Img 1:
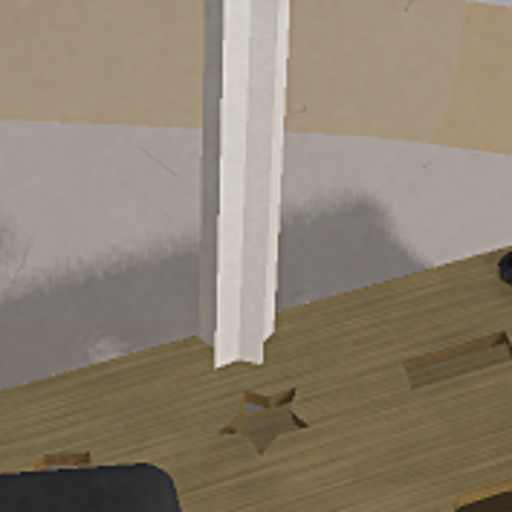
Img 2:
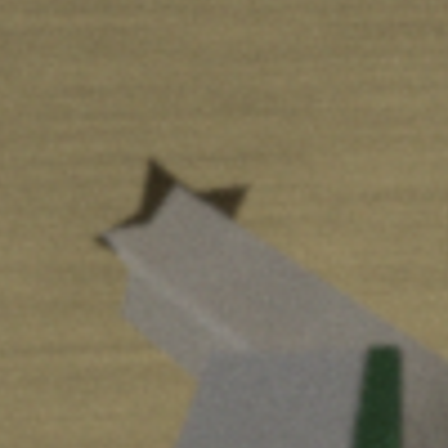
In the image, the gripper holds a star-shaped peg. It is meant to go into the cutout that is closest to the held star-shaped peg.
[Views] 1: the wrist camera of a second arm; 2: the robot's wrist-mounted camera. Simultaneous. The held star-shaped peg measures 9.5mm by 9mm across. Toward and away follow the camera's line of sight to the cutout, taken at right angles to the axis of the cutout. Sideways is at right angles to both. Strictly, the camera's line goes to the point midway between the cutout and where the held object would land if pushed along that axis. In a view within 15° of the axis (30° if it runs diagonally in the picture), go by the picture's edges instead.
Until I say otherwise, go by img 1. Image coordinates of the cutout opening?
[265, 417]
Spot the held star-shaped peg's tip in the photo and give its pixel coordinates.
[236, 343]
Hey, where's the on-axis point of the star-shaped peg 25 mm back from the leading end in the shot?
[241, 201]
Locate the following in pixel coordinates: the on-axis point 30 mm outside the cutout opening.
[231, 267]
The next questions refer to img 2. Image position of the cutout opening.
[179, 237]
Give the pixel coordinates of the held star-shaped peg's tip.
[169, 259]
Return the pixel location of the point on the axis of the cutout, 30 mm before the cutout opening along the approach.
[206, 323]
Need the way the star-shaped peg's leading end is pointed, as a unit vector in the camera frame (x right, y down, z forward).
[-0.39, -0.20, 0.90]
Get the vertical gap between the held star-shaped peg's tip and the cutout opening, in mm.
14.6
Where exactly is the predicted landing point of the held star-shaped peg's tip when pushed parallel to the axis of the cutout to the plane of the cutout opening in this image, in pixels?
[159, 220]
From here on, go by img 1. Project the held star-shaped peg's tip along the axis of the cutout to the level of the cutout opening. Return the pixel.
[253, 413]
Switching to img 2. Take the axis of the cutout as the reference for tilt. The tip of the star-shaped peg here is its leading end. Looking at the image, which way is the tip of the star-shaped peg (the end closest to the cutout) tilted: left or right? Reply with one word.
left
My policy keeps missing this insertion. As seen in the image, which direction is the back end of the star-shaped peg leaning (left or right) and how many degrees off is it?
Right, 10 degrees
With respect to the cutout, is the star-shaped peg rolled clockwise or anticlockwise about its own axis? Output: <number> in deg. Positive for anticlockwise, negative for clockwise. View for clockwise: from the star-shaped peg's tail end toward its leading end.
-26
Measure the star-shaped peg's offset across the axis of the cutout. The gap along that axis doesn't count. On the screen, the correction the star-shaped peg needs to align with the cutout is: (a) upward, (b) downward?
(b) downward
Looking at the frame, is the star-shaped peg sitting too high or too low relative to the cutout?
Too high
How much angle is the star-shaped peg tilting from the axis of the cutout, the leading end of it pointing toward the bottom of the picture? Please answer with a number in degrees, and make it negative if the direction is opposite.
1
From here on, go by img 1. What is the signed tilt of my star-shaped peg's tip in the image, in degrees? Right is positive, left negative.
-10°
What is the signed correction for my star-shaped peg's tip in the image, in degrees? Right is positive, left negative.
10°
